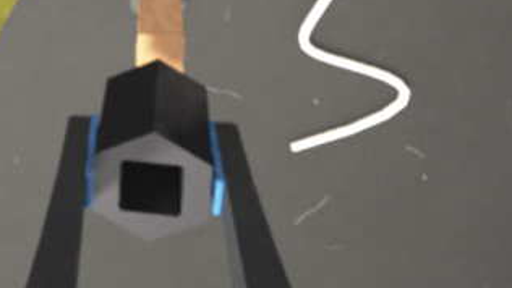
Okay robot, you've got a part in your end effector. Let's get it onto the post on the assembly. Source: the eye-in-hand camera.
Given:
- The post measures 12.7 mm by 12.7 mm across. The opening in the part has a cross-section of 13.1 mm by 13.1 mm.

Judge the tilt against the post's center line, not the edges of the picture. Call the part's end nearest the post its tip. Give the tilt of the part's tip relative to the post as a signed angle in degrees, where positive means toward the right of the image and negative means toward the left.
+2°
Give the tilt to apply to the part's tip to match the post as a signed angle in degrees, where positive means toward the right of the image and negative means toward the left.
-2°
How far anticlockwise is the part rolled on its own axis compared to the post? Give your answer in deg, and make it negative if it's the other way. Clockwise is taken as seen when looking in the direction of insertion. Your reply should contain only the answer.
-1
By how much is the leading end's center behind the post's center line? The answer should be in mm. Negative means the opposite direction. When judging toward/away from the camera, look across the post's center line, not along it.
3.0
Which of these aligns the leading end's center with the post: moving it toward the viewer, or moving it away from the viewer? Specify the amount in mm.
3.0 mm toward
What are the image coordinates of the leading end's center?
(155, 106)
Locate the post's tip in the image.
(160, 55)
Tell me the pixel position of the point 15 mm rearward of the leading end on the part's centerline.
(152, 151)
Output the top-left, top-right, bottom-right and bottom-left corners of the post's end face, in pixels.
(137, 34), (184, 36), (182, 76), (136, 74)
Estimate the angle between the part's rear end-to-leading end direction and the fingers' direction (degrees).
4
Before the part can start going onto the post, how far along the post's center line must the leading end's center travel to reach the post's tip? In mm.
16.4 mm
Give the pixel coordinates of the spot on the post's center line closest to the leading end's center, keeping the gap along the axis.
(161, 96)
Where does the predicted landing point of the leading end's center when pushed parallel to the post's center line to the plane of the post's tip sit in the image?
(154, 65)
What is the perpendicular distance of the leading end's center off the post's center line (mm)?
3.4
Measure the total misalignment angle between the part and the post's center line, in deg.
3
